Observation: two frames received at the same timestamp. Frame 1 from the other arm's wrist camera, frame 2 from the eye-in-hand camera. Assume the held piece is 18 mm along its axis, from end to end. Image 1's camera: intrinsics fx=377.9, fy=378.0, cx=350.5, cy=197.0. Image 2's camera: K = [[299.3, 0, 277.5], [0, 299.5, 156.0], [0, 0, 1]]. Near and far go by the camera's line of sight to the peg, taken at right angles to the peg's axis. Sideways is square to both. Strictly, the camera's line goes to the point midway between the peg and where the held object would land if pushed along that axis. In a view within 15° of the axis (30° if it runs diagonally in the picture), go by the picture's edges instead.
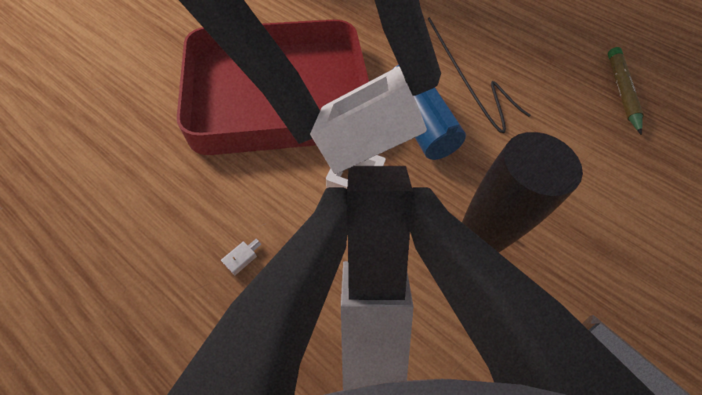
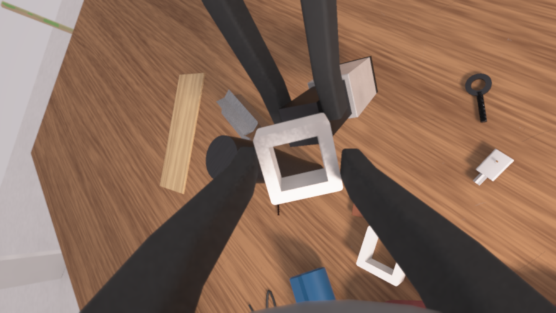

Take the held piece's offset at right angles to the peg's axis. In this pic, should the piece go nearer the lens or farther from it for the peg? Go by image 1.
Nearer

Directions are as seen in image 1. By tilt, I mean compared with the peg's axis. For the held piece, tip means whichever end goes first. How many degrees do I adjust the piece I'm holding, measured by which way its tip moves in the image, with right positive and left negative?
-27°

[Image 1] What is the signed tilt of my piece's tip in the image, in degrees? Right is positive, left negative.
27°
